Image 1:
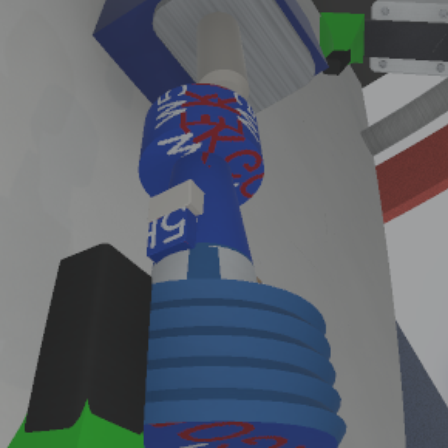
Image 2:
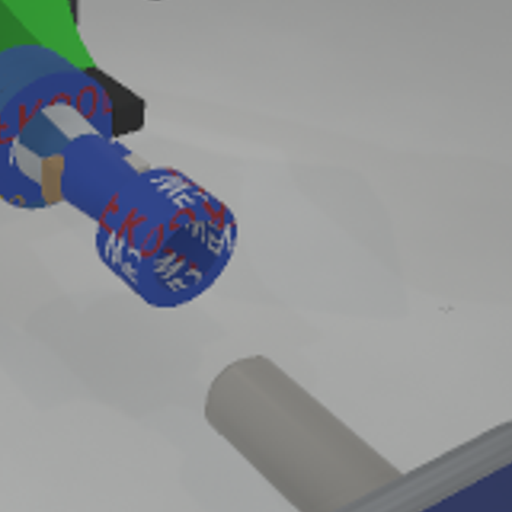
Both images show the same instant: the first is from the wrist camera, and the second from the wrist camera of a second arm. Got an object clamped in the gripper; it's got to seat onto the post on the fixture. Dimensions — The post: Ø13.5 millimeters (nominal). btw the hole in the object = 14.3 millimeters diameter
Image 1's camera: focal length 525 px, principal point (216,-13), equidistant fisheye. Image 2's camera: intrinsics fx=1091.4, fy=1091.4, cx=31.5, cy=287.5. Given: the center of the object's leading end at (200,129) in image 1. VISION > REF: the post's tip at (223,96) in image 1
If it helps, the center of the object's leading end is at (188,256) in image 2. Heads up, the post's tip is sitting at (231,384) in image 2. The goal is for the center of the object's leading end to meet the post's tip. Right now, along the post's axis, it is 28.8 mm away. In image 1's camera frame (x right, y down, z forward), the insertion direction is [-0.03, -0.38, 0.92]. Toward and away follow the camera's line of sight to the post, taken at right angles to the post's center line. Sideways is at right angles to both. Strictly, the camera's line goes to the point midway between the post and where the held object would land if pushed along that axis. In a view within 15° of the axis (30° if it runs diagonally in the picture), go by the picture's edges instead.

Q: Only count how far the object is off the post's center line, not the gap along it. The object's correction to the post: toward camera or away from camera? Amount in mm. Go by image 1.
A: Away from camera, 12.1 mm.
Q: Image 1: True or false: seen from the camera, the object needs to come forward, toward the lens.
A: False
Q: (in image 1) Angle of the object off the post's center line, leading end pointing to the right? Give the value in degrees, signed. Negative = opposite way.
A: 0
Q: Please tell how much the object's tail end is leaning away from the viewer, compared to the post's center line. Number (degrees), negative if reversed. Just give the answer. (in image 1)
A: 0
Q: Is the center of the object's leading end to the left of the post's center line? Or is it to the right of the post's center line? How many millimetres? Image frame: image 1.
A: 5.3 mm left
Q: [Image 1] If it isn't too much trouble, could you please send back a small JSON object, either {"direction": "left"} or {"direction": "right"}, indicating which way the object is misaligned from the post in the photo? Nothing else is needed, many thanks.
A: {"direction": "left"}
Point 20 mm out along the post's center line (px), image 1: (227,146)
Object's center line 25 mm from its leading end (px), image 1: (202,225)
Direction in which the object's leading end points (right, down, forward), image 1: [-0.03, -0.38, 0.92]
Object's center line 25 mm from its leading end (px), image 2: (109,190)
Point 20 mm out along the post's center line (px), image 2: (155,314)
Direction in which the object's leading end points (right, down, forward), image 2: [0.50, 0.52, -0.69]
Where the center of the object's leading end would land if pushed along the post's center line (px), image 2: (298,347)
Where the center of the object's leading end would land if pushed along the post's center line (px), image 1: (199,55)
